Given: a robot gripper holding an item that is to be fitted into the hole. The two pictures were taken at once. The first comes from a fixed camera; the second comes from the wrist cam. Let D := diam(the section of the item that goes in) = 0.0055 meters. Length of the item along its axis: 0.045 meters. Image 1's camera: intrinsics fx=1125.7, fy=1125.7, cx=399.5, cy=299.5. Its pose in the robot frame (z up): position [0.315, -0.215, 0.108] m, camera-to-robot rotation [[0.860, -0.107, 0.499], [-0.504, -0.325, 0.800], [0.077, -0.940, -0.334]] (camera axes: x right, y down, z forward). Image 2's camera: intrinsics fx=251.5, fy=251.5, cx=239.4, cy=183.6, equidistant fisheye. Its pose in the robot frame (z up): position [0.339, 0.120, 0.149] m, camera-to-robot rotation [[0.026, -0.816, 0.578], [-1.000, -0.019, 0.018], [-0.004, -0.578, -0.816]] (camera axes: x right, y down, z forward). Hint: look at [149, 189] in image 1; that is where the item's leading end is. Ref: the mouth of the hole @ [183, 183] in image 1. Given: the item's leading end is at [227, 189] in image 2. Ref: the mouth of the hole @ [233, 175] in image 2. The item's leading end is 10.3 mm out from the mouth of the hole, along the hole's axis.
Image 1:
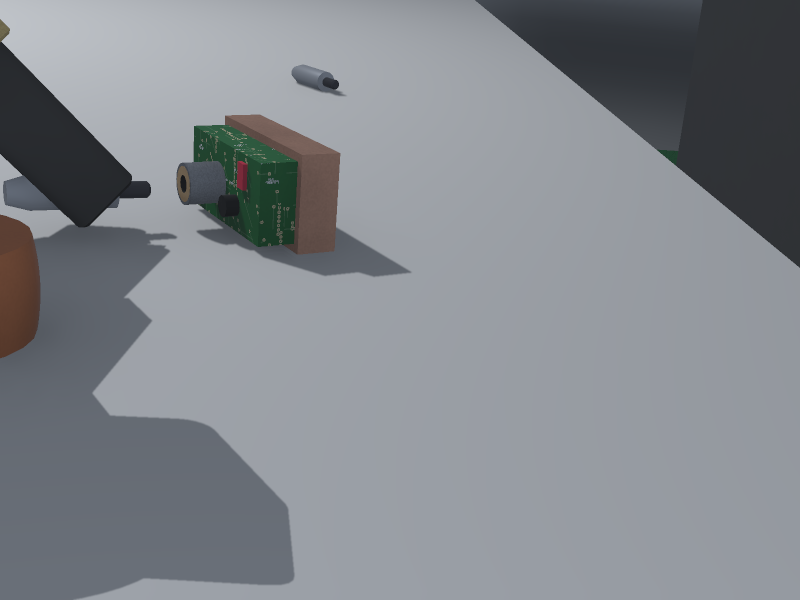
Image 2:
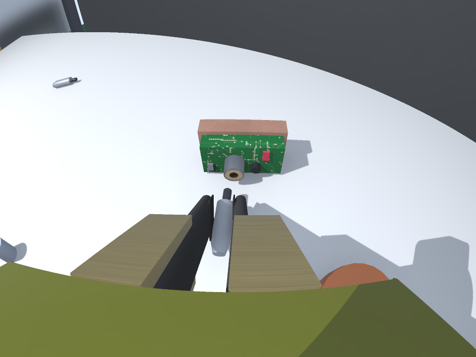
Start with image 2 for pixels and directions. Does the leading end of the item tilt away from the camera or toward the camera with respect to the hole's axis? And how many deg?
0.7° away

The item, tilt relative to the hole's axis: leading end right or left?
right

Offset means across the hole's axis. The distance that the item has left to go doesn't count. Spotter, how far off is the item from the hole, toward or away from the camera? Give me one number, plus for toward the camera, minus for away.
-2.3 mm

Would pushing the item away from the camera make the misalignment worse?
Yes

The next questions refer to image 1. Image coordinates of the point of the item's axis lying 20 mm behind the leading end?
[86, 190]

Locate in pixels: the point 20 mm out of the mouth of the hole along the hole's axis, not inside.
[123, 187]

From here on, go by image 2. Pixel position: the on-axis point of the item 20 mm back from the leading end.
[224, 216]

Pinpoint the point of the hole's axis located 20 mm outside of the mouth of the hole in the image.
[232, 200]

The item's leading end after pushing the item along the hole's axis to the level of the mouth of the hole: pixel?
[228, 177]

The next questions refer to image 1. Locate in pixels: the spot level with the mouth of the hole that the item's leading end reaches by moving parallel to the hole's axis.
[179, 187]

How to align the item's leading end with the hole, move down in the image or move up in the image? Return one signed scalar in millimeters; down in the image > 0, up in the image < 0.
-1.1
